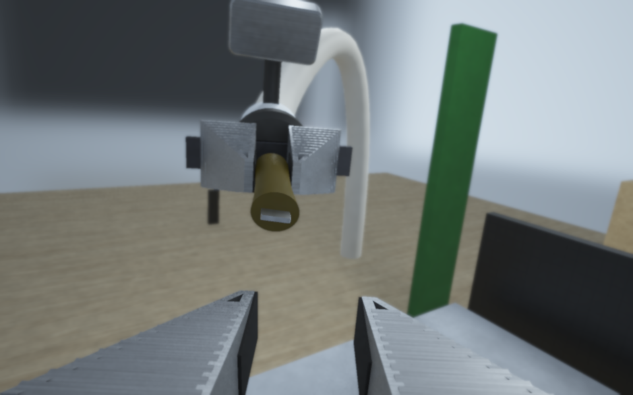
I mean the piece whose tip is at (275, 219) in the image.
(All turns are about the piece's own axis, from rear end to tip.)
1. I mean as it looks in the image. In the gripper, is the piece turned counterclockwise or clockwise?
Clockwise
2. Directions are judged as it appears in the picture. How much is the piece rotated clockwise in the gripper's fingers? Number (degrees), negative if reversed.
6
